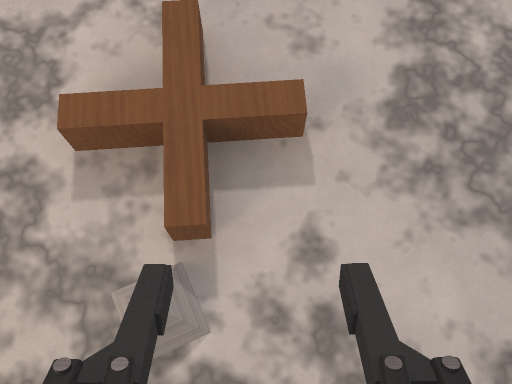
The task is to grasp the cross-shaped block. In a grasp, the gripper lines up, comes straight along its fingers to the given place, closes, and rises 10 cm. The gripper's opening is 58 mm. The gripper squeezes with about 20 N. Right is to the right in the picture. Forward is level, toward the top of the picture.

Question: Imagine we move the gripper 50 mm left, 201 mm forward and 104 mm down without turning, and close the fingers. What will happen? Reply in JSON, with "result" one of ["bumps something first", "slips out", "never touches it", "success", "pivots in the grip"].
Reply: {"result": "success"}

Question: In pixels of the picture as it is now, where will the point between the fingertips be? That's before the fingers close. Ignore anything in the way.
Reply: (182, 5)
